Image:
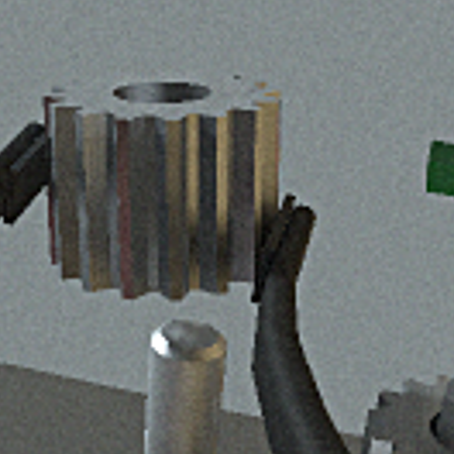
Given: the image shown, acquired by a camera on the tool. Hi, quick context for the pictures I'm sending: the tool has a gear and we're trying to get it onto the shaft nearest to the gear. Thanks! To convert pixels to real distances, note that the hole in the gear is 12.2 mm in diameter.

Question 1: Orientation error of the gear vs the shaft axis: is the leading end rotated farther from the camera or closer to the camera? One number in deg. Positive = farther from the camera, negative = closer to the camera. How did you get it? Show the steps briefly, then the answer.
If it were straight, the gear would be seen about 64° from end-on
It's seen about 70° from end-on
Its tail end leans 70 - 64 = 6° farther from the camera, so its leading end points closer to the camera
Answer: -6
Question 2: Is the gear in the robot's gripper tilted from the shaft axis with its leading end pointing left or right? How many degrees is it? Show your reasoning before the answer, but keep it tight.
Leading end at (165, 256)
20 mm back along its center line: (162, 98)
If it were straight, that would be at (180, 104)
The difference has a component of 18.7 px left
At about 8.32 px/mm, that's 18.7 / 8.32 = 2.2 mm
Its tail end leans asin(2.2 / 20) = 6° that way, so its leading end points right
Answer: right, 6 degrees
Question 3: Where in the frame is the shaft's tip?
(189, 333)
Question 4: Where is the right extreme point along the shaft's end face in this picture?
(219, 336)
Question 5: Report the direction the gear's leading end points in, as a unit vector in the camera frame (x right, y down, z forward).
[-0.07, 0.96, 0.28]
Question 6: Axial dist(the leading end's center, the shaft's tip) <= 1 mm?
no
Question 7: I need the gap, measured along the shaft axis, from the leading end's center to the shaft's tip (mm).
10.9 mm
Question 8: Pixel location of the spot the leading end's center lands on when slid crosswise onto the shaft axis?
(197, 258)
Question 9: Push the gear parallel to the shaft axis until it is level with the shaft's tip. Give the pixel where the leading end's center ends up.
(159, 332)
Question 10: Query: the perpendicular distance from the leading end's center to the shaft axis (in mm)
4.0 mm
